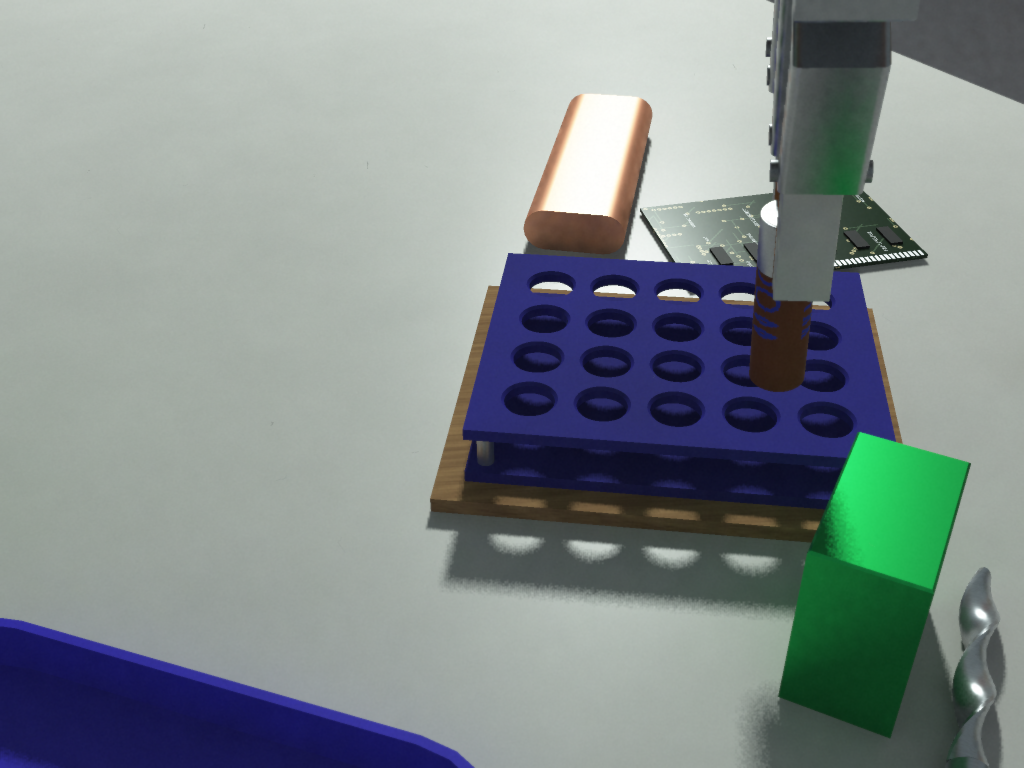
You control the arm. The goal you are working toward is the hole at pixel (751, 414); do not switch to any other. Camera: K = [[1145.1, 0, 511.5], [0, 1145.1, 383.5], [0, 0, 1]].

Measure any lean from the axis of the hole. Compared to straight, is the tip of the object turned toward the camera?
No

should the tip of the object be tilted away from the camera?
no

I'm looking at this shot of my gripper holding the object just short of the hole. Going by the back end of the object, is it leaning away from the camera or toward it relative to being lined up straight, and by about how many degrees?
Toward the camera, 5°

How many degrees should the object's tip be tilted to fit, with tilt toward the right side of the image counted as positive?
-3°

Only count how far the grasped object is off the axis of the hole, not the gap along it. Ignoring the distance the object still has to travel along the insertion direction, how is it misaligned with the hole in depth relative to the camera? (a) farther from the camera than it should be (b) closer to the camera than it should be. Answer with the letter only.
b

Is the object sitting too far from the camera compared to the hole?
No

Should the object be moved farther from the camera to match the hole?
Yes

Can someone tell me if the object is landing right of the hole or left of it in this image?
It's landing right of it.
